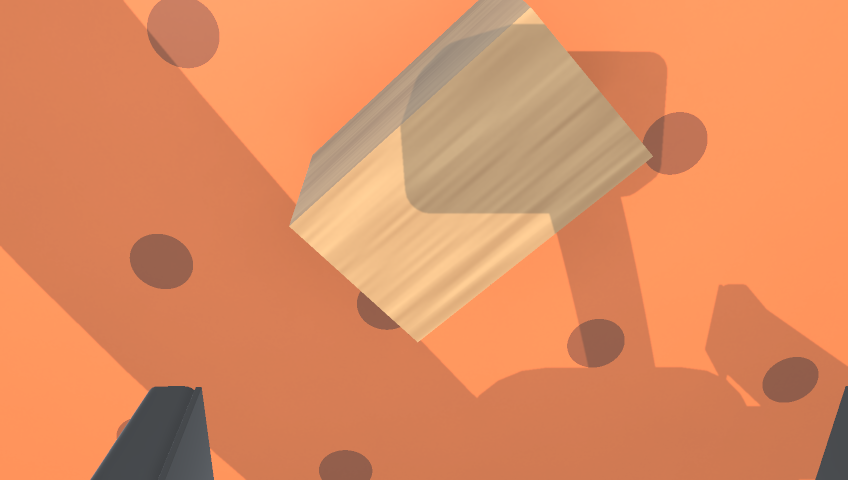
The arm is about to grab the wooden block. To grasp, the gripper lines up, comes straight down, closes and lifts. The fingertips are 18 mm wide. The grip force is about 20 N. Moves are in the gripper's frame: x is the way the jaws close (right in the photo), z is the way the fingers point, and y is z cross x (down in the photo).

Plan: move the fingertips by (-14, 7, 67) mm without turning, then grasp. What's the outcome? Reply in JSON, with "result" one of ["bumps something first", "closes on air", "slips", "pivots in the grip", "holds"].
{"result": "slips"}

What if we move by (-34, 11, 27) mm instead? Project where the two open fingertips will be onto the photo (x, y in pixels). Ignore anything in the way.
(56, 383) and (547, 382)
